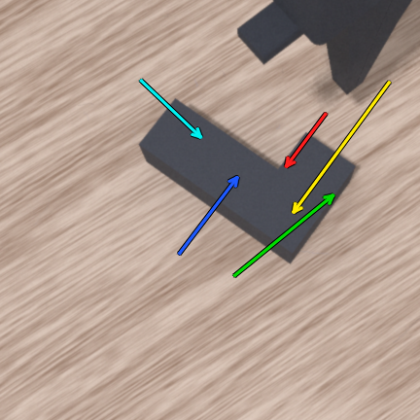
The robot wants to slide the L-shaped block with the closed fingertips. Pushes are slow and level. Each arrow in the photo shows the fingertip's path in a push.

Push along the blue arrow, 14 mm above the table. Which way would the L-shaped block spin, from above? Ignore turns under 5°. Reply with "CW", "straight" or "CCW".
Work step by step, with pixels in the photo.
The push goes from (179, 253) to (237, 177).
In the photo, it goes mostly up.
The center of mass is at (250, 180).
The push's line passes left of the center of mass.
Pushing up, left of the center of mass, turns it clockwise.
Answer: CW
